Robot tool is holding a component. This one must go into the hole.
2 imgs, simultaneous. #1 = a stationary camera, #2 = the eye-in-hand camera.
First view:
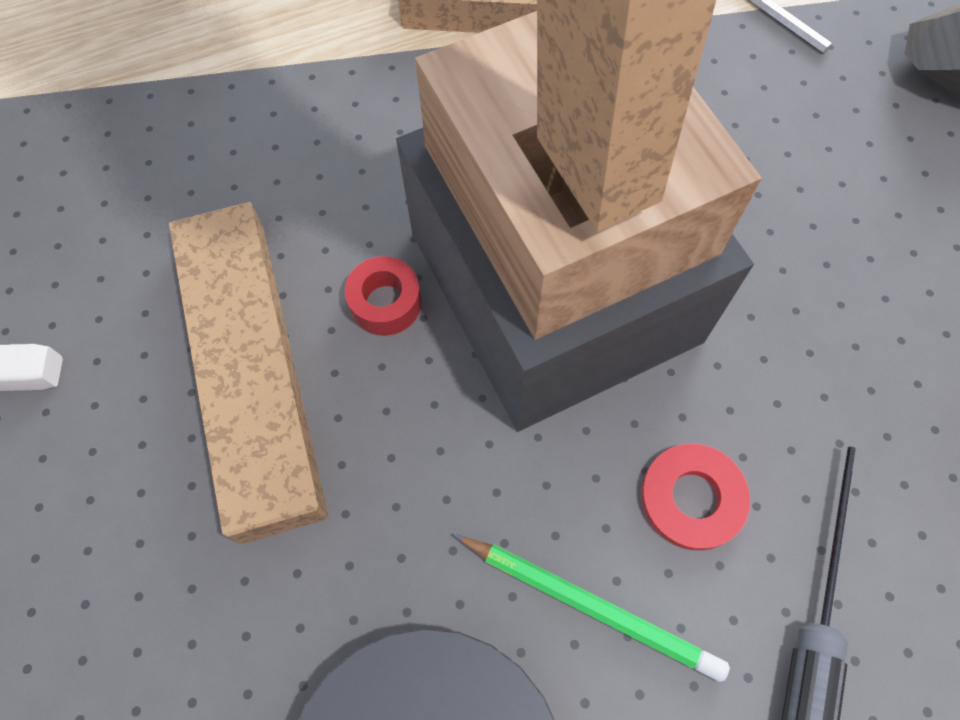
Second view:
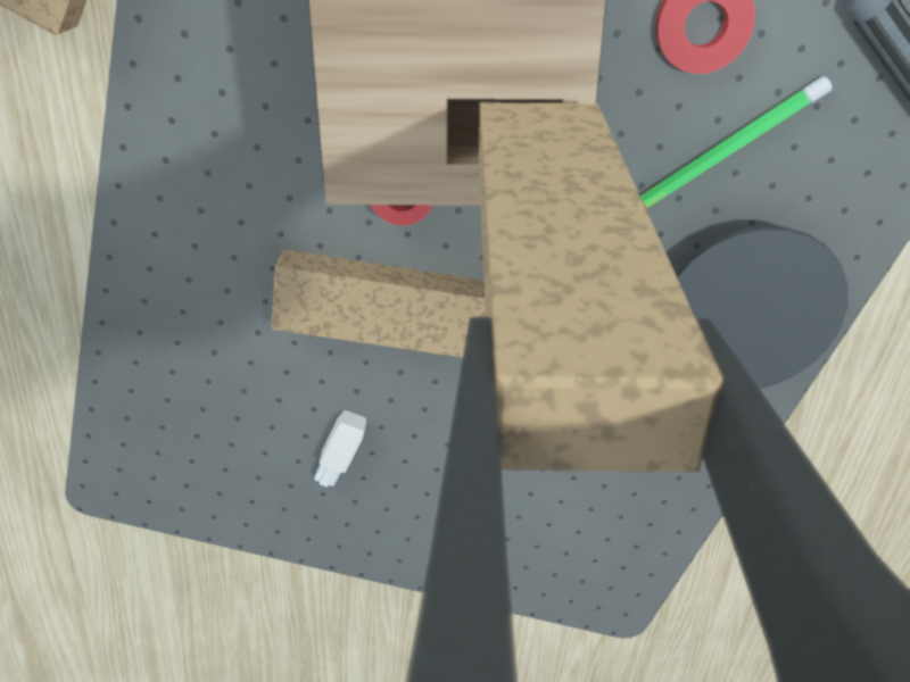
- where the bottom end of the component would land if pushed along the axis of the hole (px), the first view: (593, 188)
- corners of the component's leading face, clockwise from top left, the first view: (542, 141), (596, 116), (655, 202), (598, 229)
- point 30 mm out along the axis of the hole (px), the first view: (583, 97)
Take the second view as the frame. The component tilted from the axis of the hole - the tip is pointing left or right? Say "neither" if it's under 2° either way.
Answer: neither
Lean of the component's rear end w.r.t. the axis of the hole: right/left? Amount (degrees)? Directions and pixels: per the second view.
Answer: left, 1°
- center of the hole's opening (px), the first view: (572, 166)
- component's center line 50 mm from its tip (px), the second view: (551, 201)
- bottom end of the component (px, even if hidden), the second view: (536, 134)
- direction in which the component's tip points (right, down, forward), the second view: [0.01, -0.56, 0.83]
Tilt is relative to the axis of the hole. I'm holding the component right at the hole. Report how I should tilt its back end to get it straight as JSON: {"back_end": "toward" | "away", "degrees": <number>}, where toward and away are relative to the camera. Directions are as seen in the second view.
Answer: {"back_end": "toward", "degrees": 3}
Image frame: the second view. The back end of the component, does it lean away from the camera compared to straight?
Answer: Yes
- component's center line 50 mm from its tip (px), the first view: (613, 42)
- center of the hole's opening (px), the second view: (503, 132)
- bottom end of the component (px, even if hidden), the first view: (597, 171)
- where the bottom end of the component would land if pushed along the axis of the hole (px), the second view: (534, 126)
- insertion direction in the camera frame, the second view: [0.00, -0.51, 0.86]
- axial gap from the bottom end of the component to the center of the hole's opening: 8.7 mm
